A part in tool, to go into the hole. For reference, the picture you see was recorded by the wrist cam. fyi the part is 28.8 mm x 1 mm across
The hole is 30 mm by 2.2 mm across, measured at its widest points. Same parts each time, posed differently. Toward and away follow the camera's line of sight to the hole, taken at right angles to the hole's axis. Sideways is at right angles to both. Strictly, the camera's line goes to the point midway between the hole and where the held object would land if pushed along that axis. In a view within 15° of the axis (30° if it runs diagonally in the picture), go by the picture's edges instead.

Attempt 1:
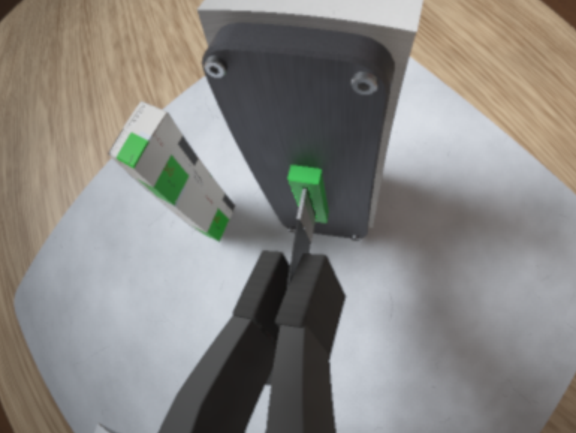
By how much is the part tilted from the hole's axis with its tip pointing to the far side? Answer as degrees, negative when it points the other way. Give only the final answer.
0

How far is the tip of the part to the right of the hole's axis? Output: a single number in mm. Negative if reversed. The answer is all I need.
0.0

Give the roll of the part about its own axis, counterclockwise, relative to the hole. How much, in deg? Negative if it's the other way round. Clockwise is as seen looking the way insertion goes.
0

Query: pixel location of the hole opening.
(309, 204)

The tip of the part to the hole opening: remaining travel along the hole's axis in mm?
0.2 mm

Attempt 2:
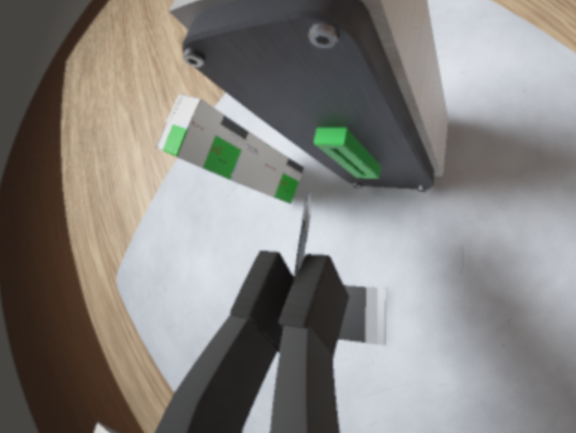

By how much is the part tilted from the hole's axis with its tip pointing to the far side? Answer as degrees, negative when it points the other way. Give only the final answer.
12

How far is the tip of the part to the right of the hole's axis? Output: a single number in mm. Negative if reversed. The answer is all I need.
-12.2

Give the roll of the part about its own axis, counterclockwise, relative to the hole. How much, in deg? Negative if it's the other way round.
-26

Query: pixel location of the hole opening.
(350, 163)

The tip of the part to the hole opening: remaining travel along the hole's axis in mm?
14.6 mm

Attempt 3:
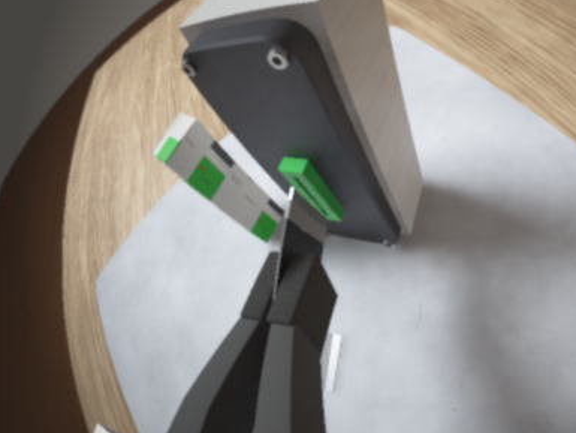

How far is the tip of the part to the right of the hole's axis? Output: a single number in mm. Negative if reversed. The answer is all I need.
0.4

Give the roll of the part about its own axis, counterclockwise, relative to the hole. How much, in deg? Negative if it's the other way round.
0

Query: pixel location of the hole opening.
(312, 198)

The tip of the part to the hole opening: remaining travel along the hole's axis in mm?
3.7 mm

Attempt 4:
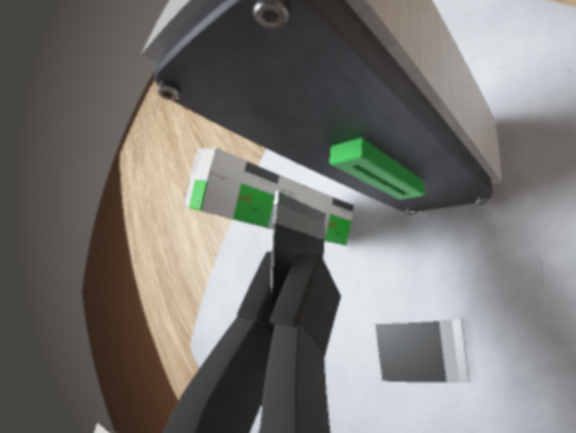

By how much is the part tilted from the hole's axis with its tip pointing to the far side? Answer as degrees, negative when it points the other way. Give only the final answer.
1

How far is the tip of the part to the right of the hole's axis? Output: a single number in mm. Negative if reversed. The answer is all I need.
-25.6

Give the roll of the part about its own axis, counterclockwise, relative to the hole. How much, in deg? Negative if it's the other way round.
-8

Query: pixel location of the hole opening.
(383, 182)

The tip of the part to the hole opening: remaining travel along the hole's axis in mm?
1.4 mm

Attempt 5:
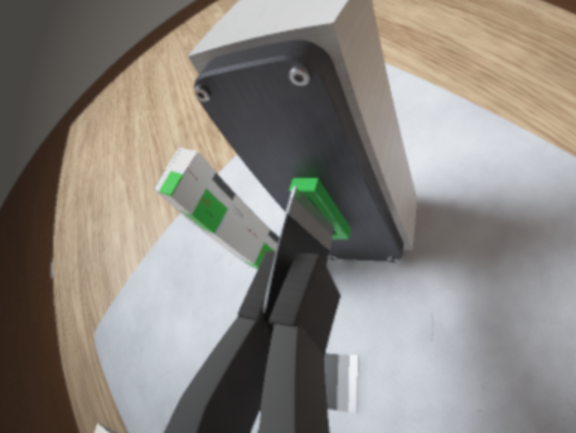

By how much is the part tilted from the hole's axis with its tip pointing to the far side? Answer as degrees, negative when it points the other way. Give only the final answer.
0

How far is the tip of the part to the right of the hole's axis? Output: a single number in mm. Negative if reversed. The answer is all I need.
-3.2

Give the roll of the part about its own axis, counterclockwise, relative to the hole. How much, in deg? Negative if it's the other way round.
7

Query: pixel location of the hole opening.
(321, 218)

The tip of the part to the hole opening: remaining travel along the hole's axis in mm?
0.2 mm

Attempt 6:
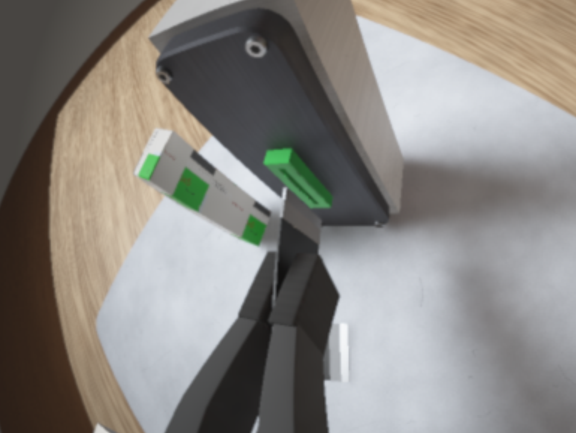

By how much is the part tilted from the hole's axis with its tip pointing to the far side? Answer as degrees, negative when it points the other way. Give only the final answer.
3

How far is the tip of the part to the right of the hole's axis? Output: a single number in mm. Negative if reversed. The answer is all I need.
2.5

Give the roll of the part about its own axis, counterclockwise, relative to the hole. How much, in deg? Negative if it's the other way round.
0

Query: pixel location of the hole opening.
(300, 188)

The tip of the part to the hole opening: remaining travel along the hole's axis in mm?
6.8 mm

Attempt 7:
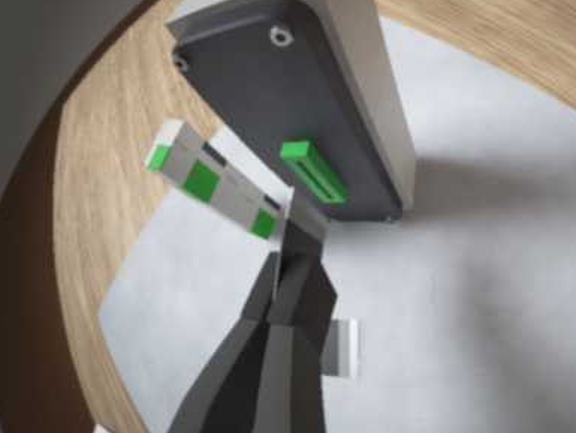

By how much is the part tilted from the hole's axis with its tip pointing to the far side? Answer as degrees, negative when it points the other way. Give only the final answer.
0

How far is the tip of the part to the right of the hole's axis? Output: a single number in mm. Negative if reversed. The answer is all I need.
0.0

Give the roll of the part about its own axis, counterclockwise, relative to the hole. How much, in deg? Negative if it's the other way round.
0

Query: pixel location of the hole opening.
(315, 182)

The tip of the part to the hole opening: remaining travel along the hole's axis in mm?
8.8 mm

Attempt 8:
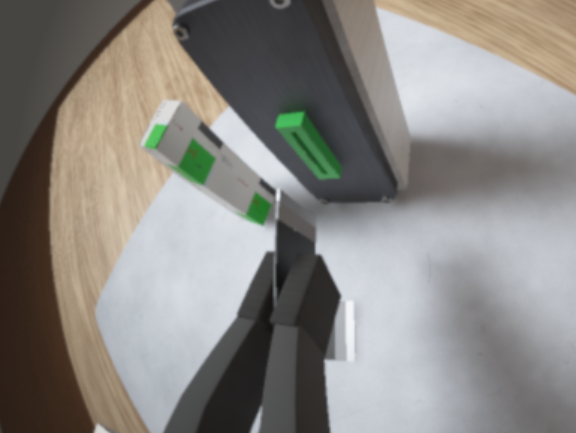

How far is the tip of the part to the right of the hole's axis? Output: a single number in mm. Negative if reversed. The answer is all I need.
-0.7

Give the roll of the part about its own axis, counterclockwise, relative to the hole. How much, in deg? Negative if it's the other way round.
0

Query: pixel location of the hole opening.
(310, 155)

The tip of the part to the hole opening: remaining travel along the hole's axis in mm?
17.6 mm
